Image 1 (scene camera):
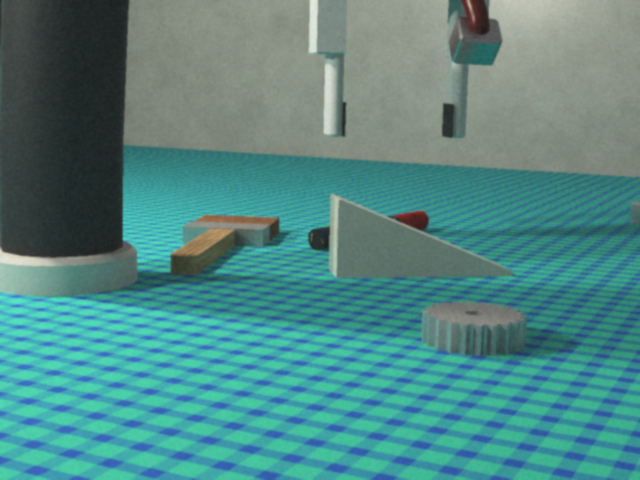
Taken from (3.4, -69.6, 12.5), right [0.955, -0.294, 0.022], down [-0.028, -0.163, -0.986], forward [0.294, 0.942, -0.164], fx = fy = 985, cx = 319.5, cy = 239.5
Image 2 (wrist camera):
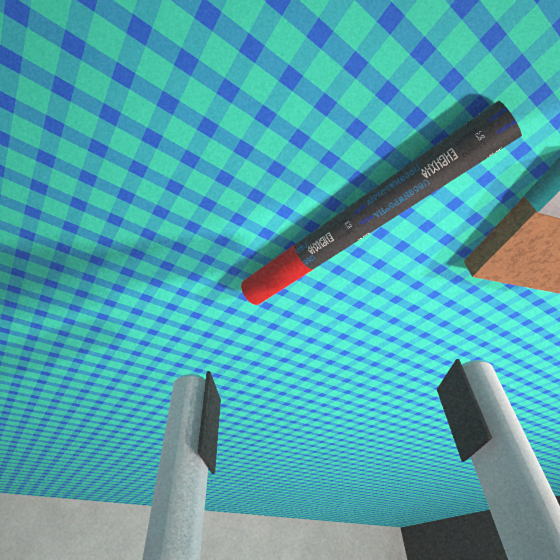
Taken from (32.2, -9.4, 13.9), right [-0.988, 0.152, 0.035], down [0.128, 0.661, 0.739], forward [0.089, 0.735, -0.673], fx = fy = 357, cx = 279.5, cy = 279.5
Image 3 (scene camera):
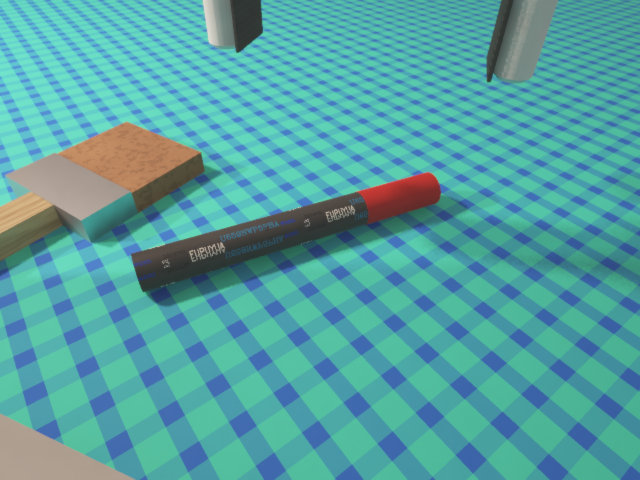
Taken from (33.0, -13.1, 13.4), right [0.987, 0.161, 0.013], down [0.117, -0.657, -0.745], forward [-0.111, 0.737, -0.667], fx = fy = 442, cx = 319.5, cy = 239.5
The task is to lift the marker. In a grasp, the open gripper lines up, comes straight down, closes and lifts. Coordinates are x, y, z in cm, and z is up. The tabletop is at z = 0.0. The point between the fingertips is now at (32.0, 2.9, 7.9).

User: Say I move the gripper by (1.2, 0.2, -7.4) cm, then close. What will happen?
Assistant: It's held firmly, and lifts cleanly.

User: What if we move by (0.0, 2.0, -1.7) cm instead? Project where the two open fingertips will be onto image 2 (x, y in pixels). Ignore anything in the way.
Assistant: (232, 369) and (423, 360)

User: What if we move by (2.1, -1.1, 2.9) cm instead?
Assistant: (128, 467) and (412, 453)

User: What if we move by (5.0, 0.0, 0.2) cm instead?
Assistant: (86, 405) and (310, 394)

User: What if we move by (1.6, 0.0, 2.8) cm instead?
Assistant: (160, 474) and (424, 461)
